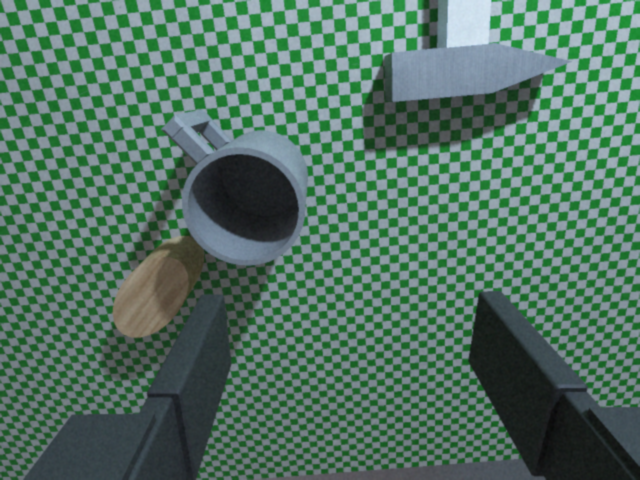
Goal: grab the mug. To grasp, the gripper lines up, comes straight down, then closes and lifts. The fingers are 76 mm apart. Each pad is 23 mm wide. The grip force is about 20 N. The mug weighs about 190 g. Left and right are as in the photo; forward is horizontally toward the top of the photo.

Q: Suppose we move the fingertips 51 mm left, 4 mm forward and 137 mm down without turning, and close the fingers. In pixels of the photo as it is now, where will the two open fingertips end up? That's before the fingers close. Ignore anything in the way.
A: (191, 200) and (311, 199)

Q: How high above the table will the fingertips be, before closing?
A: 64 mm

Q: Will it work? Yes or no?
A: Yes

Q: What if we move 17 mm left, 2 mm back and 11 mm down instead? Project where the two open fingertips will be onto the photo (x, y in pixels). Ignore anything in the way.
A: (183, 318) and (408, 316)

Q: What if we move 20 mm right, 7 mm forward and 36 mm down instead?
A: (297, 263) and (492, 260)

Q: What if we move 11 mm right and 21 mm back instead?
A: (267, 384) and (497, 381)

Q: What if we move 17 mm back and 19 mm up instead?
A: (220, 420) and (490, 416)
